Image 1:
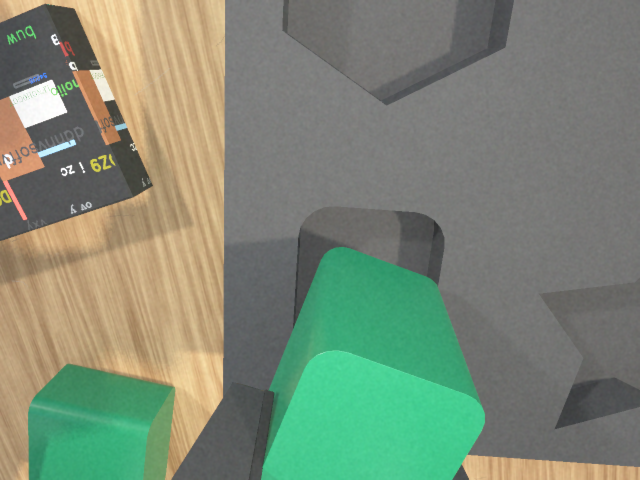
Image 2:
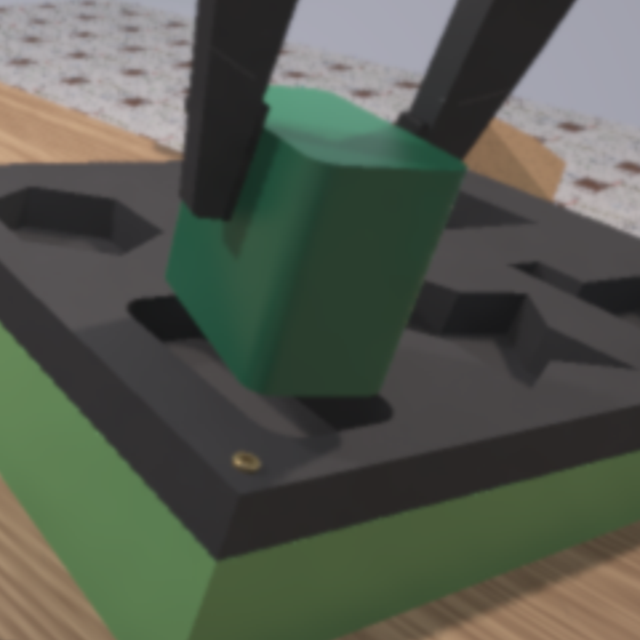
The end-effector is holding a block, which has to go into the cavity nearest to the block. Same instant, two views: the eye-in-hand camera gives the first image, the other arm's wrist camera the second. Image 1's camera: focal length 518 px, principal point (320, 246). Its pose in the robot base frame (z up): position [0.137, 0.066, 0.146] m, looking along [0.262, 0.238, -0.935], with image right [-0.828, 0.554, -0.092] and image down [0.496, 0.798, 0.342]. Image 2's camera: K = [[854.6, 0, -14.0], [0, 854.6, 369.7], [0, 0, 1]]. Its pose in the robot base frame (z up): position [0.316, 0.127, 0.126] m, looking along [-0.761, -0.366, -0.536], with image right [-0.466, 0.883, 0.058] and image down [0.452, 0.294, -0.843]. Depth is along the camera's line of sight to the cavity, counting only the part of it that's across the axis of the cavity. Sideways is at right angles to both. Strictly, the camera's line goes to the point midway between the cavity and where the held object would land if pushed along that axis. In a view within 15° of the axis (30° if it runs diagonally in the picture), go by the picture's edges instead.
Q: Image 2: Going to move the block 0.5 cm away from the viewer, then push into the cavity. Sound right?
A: No. Roll the block 16° anticlockwise, as seen from its rear end. Then make that move, and push it straight in.
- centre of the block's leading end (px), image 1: (345, 356)
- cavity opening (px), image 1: (362, 321)
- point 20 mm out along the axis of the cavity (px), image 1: (368, 373)
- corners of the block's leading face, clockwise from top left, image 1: (328, 240), (446, 284), (359, 456), (256, 420)
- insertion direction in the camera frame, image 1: [0.02, -0.35, 0.94]
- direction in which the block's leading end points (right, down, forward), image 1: [0.06, -0.34, 0.94]
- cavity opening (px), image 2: (250, 354)
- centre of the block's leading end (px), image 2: (262, 326)
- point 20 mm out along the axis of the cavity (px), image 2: (281, 258)
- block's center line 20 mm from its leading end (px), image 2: (292, 222)
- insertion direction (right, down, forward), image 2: [-0.12, 0.85, 0.51]
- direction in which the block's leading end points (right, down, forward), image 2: [-0.09, 0.85, 0.52]
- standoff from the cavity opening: 0.9 cm
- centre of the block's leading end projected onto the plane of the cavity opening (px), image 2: (248, 367)
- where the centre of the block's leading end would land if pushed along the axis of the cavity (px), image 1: (344, 335)
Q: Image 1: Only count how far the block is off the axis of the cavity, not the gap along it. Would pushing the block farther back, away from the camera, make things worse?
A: Yes
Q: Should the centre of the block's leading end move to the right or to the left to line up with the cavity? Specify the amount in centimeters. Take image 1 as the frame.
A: 0.4 cm right
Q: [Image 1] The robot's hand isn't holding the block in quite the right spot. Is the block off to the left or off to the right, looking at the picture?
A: It's off to the left.
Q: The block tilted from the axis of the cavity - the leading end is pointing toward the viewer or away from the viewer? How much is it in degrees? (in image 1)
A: 0°
